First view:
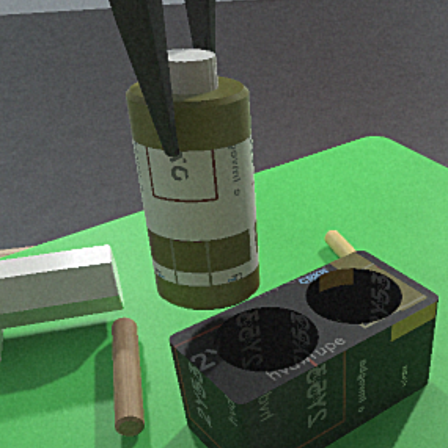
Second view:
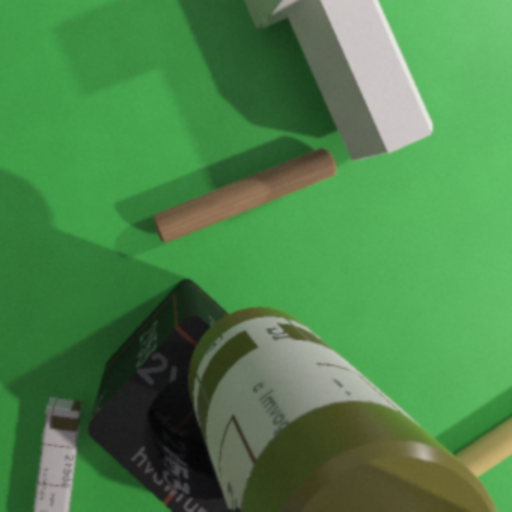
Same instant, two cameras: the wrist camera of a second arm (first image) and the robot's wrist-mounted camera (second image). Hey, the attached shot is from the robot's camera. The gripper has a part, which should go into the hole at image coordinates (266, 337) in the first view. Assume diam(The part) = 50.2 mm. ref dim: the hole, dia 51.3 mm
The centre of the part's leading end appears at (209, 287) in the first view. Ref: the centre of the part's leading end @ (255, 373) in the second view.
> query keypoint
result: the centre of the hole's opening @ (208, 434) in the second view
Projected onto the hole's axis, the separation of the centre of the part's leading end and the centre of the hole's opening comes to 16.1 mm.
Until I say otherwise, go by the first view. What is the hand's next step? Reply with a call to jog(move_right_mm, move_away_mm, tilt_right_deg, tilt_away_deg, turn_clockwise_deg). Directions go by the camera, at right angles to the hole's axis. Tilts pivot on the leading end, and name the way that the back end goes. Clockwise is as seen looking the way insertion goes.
jog(24.7, -24.4, -2, -6, 0)
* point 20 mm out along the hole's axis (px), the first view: (263, 304)
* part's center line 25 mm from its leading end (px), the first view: (204, 239)
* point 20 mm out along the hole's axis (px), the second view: (212, 465)
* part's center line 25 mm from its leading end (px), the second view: (277, 407)
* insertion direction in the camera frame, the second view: [0.00, 0.00, 1.00]
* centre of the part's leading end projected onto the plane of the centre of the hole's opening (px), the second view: (248, 356)
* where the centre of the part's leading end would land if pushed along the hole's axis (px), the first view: (213, 313)

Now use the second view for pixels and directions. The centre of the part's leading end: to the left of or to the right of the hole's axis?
right

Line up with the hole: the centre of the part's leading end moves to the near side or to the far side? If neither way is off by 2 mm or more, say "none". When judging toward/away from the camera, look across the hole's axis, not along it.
far side

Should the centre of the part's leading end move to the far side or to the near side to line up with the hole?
far side
